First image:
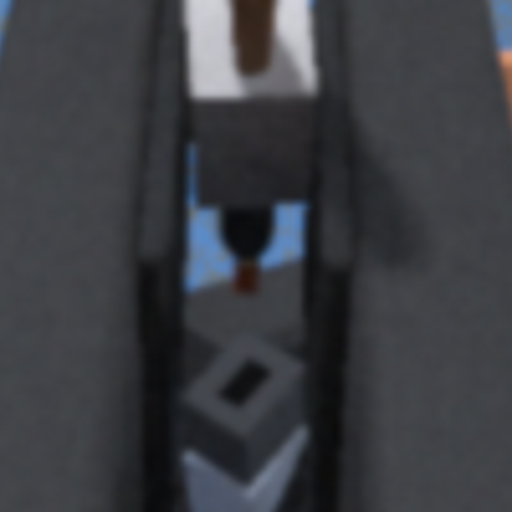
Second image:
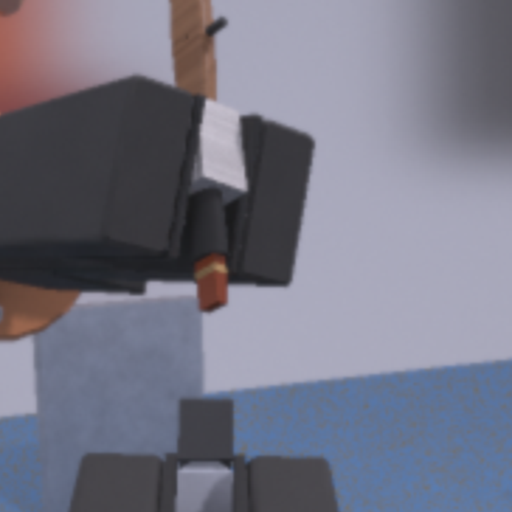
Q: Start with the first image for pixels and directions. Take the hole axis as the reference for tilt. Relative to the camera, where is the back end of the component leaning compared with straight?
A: Toward the camera
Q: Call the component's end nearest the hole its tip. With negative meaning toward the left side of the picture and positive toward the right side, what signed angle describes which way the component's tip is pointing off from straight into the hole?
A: -2°
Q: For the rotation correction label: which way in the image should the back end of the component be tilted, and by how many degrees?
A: Left, 2°
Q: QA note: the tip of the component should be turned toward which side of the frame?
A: Right
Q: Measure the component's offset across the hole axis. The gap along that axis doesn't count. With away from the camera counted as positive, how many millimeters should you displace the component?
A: -2 mm
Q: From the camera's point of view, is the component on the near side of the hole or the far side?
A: The far side.
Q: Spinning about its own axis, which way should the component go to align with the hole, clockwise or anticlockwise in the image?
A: It should go clockwise.
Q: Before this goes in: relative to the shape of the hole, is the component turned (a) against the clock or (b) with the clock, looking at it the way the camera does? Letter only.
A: a
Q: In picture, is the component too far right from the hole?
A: Yes
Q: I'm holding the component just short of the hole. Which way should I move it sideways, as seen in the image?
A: Left.
